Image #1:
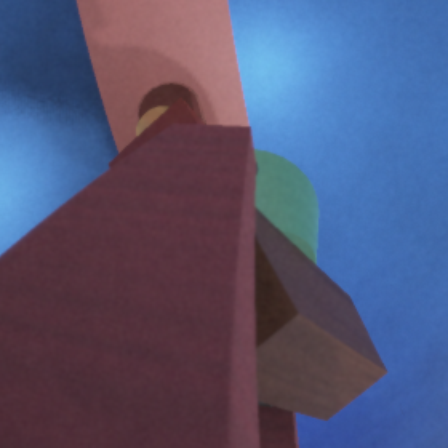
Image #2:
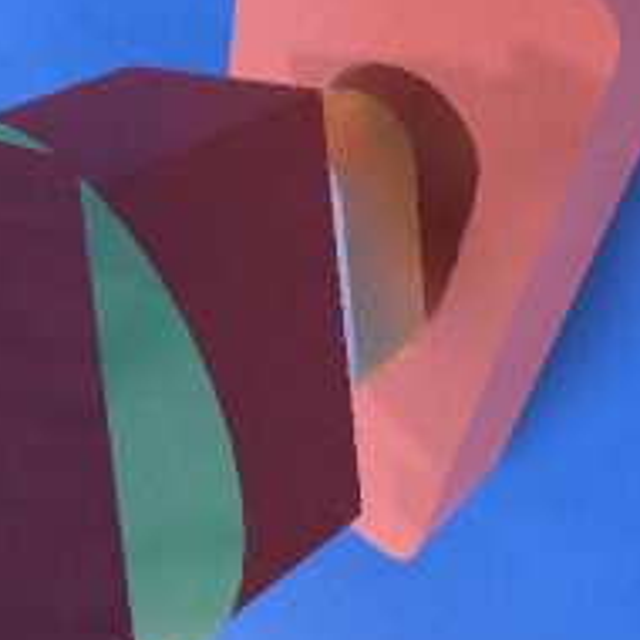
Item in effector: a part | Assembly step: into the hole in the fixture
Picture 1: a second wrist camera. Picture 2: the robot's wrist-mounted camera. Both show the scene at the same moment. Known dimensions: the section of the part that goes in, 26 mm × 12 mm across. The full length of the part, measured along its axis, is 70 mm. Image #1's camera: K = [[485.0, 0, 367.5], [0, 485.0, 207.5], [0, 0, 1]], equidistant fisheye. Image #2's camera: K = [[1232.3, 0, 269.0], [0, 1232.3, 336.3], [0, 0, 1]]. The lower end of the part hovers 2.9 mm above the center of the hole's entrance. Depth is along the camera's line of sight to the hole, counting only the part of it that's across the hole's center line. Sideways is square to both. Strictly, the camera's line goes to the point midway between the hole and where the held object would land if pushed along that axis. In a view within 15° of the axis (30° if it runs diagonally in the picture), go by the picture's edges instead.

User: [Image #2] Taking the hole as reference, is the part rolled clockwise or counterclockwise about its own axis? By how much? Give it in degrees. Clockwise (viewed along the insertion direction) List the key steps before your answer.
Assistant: Across its leading end, its midline runs from (356, 93) to (378, 347)
Matched to the hole, that would run from (408, 114) to (333, 322)
So it's rolled about 26° counterclockwise
Answer: counterclockwise, 26°
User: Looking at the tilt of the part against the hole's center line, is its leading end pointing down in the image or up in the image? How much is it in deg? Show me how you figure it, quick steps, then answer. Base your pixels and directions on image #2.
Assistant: Leading end at (368, 226)
20 mm back along its center line: (211, 313)
If it were straight, that would be at (218, 353)
The difference has a component of 34.4 px up in the image
At about 12.53 px/mm, that's 34.4 / 12.53 = 2.7 mm
Its back end leans asin(2.7 / 20) = 8° that way, so its leading end points down in the image
Answer: down, 8°
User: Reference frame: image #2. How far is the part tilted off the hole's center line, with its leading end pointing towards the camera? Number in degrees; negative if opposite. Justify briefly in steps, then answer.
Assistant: If it were straight, the part would be seen about 52° from end-on
It's seen about 45° from end-on
Its back end leans 52 - 45 = 7° towards the camera, so its leading end points away from the camera
Answer: -7
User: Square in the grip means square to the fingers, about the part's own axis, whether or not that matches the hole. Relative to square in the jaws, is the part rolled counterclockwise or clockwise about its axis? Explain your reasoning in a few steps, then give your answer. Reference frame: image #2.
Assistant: Across its leading end, its midline runs from (356, 93) to (378, 347)
Square in the fingers, that would run from (408, 114) to (333, 322)
So it's rolled about 26° counterclockwise
Answer: counterclockwise
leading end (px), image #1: (176, 144)
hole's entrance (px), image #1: (176, 140)
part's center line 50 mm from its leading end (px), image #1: (257, 288)
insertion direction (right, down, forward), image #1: [-0.49, -0.47, 0.74]
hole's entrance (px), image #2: (384, 206)
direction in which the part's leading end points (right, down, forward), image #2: [0.67, -0.40, 0.63]
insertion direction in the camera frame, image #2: [0.65, -0.56, 0.52]
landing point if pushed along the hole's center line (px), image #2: (387, 210)
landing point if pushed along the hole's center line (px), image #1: (174, 140)
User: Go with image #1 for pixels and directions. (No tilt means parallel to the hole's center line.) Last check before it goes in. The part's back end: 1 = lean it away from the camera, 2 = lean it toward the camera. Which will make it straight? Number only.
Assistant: 2
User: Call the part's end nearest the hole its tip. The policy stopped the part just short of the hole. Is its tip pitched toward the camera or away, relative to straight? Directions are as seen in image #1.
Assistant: Its tip is pitched toward the camera.
